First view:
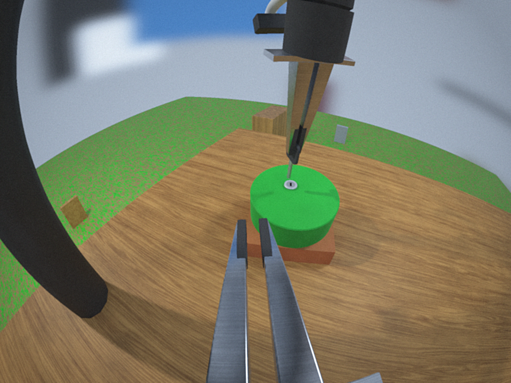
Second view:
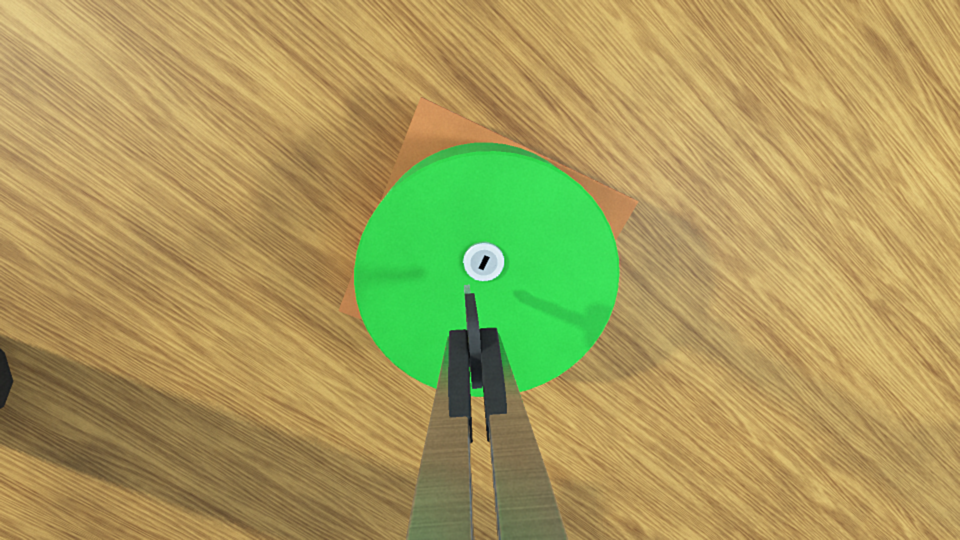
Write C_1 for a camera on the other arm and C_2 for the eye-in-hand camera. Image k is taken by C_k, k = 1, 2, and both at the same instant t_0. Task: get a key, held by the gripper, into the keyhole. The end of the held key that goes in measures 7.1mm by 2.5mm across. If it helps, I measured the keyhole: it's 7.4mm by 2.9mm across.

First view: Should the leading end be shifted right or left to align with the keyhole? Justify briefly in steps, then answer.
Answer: Leading end at (288, 178), keyhole at (290, 184)
Gap along the axis ≈ 18.4 mm
Pushed straight in, it lands at (286, 187)
Its miss has a component of 3.6 px left
Scale that way ≈ 0.69 px/mm
Offset = 3.6 / 0.69 = 5.2 mm
Final answer: right

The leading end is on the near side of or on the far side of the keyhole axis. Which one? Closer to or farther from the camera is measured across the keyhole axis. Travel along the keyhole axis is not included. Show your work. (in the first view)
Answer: The first view: leading end at (288, 178), keyhole at (290, 184)
The second view: leading end at (466, 287), keyhole at (484, 262)
Let g be the gap along the axis, d the offset away from the first view's camera, and s the offset to the right in the first view
s ≈ -5.2 mm
In the first view it looks 8.0 mm out along the axis: 0.74 g + 0.67 d + 0.01 s = 8.0
In the second view it looks 9.7 mm out along the axis: 0.35 g - 0.75 d + 0.56 s = 9.7
Solving: g = 18.4 mm, d = -8.3 mm
Final answer: near side

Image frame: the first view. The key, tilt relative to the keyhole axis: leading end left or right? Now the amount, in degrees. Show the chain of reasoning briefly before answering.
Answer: Leading end at (288, 178)
30 mm back along its center line: (291, 160)
If it were straight, that would be at (290, 160)
The difference has a component of 0.8 px right
At about 0.78 px/mm, that's 0.8 / 0.78 = 1.0 mm
Its back end leans asin(1.0 / 30) = 2° that way, so its leading end points left
Final answer: left, 2 deg

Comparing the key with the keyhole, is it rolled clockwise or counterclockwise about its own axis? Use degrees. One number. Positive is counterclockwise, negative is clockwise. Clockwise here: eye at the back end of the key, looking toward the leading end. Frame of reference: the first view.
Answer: 27

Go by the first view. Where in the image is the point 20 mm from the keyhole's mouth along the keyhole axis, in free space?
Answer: (292, 173)

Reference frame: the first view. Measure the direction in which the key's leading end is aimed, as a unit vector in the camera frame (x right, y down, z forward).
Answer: [-0.04, 0.71, 0.71]

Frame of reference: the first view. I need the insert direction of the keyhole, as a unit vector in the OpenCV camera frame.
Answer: [0.00, 0.71, 0.71]

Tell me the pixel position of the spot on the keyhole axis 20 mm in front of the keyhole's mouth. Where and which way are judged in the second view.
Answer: (486, 278)

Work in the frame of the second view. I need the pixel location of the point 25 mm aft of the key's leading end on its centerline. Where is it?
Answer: (470, 314)

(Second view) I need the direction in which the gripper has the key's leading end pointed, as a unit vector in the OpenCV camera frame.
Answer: [-0.08, -0.37, 0.93]

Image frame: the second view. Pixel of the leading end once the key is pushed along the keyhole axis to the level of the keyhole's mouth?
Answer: (466, 272)

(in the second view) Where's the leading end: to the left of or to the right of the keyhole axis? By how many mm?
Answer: left, 8.9 mm

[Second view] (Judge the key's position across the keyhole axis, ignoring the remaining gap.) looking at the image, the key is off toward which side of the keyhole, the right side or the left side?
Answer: the left side
